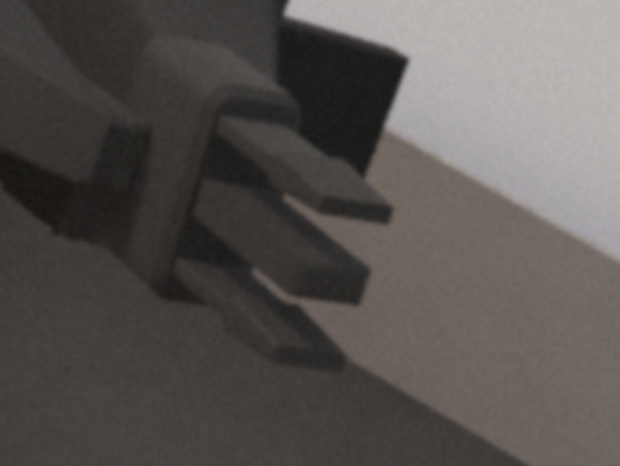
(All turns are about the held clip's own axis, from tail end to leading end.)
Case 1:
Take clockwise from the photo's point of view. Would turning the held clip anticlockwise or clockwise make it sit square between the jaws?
Clockwise

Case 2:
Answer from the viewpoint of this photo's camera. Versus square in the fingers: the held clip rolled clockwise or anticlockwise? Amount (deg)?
5 degrees anticlockwise
